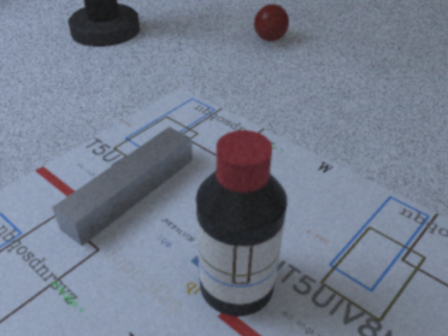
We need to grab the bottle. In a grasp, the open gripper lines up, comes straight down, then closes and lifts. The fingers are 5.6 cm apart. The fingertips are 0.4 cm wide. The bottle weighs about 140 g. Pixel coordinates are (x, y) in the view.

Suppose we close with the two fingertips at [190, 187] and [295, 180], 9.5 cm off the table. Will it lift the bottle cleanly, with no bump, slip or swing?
Yes.
